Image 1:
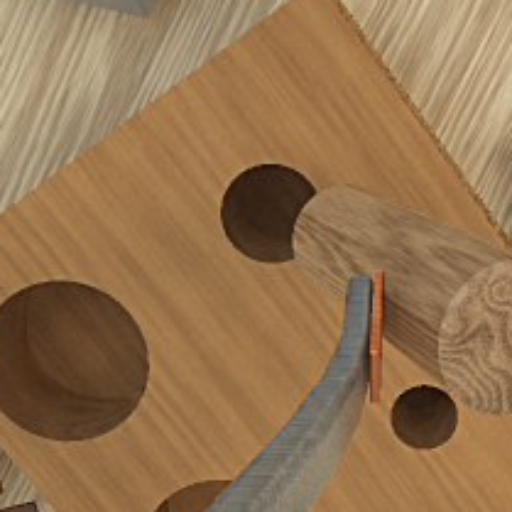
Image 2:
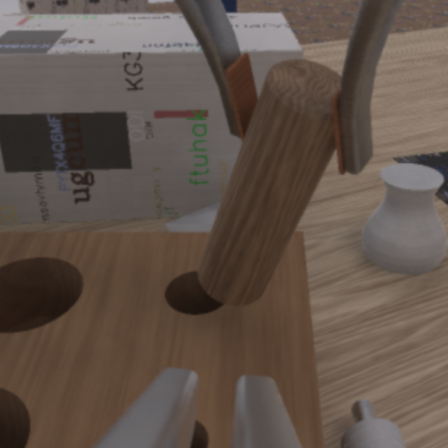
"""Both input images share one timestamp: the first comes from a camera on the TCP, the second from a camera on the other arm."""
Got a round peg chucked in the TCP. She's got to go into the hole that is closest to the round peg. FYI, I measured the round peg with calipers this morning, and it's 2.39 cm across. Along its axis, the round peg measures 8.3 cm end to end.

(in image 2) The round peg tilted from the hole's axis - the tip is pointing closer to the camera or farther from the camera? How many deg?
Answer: 14 deg farther
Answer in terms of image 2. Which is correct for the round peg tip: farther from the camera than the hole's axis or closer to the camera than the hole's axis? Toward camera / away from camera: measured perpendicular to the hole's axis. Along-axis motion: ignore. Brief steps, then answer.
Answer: Tip at (231,278), hole at (197,291)
Gap along the axis ≈ 17.0 mm
Pushed straight in, it lands at (232,314)
Its miss has a component of 25.6 px closer to the camera
Scale that way ≈ 1.9 px/mm
Offset = 25.6 / 1.9 = 13.5 mm
Answer: closer
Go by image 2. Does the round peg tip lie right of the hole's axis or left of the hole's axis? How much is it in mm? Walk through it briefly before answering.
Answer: Tip at (231,278), hole at (197,291)
Gap along the axis ≈ 17.0 mm
Pushed straight in, it lands at (232,314)
Its miss has a component of 33.5 px right
Scale that way ≈ 2.78 px/mm
Offset = 33.5 / 2.78 = 12.1 mm
Answer: 12.1 mm right
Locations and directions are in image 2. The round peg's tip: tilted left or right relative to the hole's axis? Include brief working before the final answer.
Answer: Tip at (231,278)
50 mm back along its center line: (275,175)
If it were straight, that would be at (227,148)
The difference has a component of 44.5 px right
At about 3.44 px/mm, that's 44.5 / 3.44 = 12.9 mm
Its tail end leans asin(12.9 / 50) = 15° that way, so its tip points left
Answer: left
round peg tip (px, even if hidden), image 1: (343,236)
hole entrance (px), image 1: (271,214)
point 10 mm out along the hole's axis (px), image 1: (266,221)
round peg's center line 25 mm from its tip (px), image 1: (381,259)
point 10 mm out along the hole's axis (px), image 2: (196,270)
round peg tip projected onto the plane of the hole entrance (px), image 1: (346,223)
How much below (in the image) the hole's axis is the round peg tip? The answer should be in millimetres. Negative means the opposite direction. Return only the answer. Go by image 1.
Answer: 2.2
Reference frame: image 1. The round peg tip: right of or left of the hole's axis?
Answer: right
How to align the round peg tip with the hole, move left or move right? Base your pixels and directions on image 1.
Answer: left
